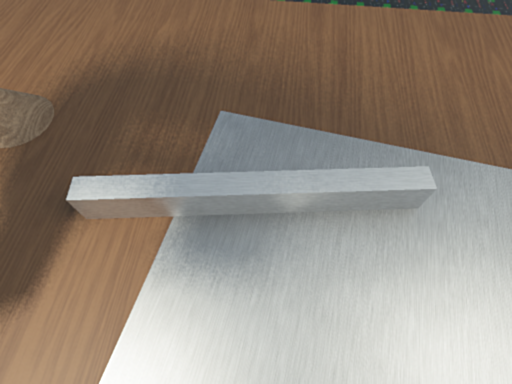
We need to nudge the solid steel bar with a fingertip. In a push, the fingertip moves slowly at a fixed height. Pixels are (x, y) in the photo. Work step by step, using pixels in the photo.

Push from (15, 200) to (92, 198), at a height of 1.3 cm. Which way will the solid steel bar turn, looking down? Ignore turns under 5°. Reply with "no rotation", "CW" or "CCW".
Center of mass: (253, 193)
The line of the push goes through the center of mass.
That leaves almost no lever to turn it.
Answer: no rotation
